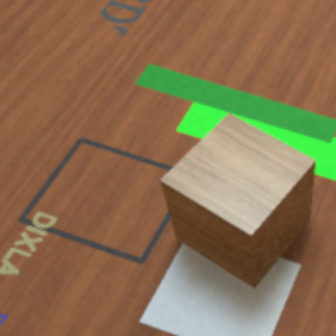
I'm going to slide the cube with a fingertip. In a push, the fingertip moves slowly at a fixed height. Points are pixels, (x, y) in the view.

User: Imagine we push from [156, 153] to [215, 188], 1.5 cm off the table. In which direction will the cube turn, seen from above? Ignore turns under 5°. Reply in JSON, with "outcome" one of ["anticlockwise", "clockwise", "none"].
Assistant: {"outcome": "none"}
